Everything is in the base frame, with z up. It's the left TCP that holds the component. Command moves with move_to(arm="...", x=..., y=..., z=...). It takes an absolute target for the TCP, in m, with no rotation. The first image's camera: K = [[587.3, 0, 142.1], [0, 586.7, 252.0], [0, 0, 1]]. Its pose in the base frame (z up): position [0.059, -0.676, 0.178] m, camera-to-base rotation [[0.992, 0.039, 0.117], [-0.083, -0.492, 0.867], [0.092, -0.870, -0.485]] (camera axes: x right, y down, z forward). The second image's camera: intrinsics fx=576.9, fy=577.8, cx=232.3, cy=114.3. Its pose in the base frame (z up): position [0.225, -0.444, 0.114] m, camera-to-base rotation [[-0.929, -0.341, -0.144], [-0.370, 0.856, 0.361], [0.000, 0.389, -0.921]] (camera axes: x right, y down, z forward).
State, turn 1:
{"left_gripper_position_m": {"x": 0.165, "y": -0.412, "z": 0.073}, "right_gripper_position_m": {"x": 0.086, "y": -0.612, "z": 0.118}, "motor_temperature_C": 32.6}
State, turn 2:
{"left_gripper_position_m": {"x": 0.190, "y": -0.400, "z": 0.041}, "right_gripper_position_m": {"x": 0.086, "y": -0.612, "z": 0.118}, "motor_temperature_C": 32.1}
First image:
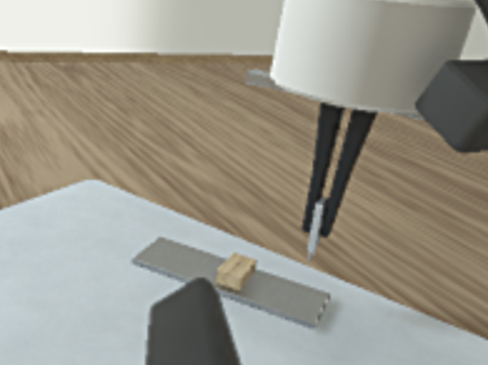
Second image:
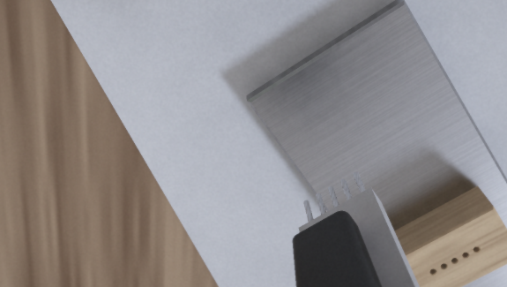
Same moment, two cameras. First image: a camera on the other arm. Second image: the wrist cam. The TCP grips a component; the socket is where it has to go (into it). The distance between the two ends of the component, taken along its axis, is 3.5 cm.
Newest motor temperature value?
32.1 C
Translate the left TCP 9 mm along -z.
move_to(arm="left", x=0.190, y=-0.400, z=0.032)
